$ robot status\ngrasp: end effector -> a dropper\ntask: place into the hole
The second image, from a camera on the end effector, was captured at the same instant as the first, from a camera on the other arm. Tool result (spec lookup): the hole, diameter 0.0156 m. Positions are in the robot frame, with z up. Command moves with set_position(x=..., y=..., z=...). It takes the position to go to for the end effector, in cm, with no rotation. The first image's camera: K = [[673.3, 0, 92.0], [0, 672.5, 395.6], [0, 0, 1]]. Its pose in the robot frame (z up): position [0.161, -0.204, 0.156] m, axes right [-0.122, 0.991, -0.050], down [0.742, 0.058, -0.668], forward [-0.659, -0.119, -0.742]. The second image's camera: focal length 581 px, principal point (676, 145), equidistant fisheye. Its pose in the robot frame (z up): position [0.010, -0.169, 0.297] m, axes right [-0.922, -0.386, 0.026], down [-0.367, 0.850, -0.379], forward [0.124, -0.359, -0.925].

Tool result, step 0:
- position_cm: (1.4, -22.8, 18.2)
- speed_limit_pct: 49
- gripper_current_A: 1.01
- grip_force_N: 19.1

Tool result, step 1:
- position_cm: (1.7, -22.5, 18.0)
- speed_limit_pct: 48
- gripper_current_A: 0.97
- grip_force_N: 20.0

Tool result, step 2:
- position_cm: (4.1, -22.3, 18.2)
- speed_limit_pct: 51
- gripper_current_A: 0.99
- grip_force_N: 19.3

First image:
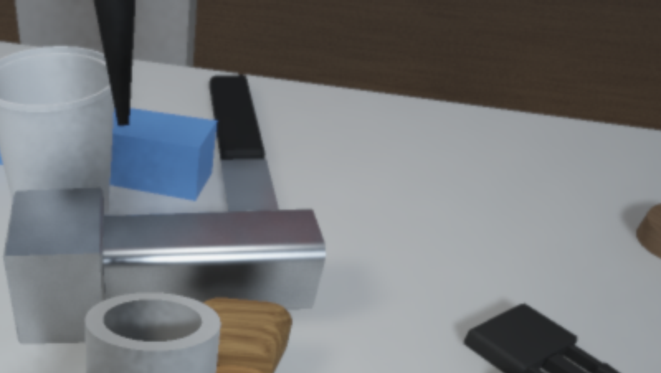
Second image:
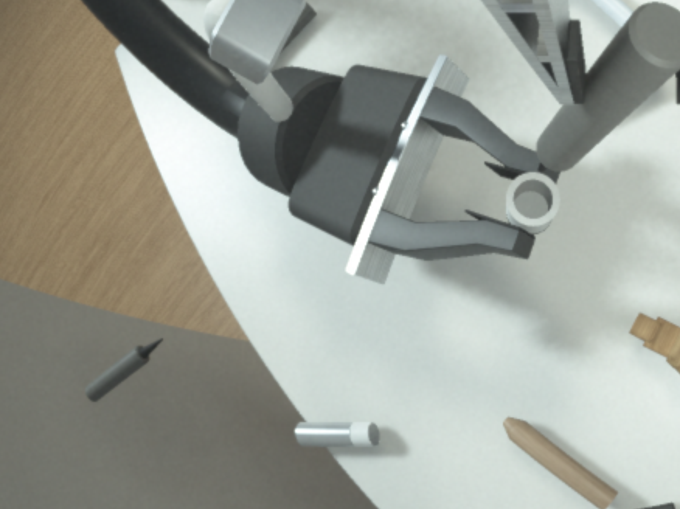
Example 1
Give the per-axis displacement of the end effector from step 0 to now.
(2.7, 0.5, 0.0)
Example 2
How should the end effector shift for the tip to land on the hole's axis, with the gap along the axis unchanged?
set_position(x=4.0, y=-21.8, z=18.2)
